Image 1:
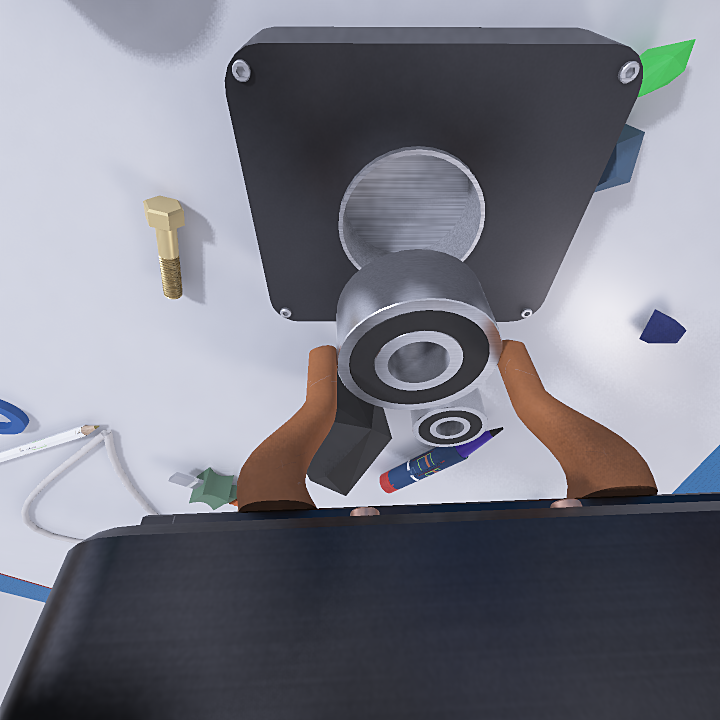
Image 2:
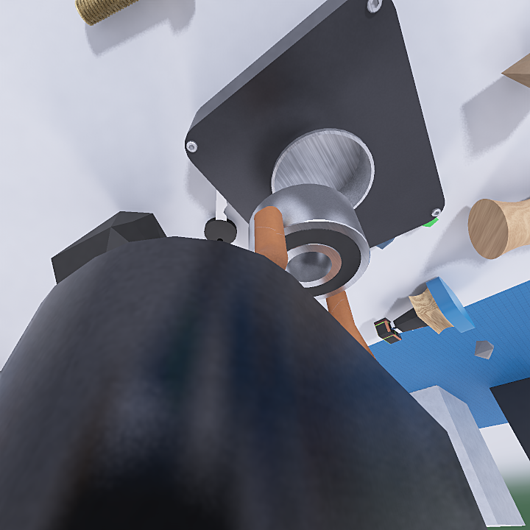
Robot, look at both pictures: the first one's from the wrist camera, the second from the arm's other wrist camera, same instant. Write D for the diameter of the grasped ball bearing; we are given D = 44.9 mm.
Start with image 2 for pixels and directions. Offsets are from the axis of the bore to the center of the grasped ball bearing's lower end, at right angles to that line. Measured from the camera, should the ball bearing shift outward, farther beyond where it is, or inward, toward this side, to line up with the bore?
Inward

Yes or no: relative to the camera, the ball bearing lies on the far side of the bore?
Yes

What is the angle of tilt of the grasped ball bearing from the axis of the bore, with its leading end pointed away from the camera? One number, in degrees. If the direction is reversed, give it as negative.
-2

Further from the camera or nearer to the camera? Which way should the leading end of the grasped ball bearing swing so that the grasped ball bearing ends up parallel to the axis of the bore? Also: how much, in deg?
further, 2°

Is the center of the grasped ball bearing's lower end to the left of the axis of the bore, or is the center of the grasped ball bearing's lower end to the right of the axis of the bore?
left

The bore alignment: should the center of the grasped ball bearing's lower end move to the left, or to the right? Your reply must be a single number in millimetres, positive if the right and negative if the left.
13.4

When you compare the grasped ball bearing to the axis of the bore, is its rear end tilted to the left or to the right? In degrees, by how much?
right, 1°

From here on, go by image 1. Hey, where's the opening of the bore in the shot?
x=410, y=227

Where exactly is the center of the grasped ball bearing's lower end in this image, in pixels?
x=409, y=313

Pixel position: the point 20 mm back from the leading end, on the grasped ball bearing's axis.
x=418, y=360

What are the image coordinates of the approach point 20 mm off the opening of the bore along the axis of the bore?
x=417, y=261

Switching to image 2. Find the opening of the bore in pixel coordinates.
x=322, y=183

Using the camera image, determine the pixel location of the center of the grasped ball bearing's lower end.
x=301, y=230

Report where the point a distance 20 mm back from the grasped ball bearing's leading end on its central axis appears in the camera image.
x=308, y=265

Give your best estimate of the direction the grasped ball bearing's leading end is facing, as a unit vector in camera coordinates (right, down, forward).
[-0.04, -0.74, 0.67]

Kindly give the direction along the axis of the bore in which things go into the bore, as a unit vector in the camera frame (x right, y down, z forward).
[-0.02, -0.72, 0.69]

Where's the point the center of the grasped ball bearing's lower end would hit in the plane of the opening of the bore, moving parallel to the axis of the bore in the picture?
x=295, y=194

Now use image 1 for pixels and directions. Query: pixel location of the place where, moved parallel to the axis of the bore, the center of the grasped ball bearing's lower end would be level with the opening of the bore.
x=402, y=262

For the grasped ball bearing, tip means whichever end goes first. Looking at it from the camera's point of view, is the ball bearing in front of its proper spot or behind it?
behind

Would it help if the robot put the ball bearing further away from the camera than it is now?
No
